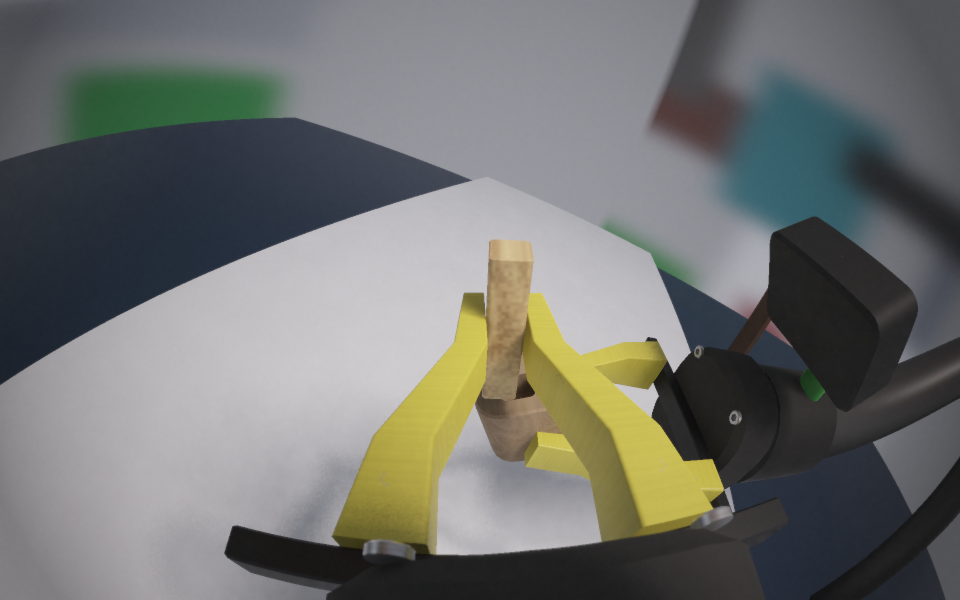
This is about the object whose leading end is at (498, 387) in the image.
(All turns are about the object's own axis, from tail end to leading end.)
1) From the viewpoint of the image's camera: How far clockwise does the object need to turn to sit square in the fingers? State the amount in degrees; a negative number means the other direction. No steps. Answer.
-4
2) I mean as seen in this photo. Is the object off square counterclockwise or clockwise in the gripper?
Clockwise
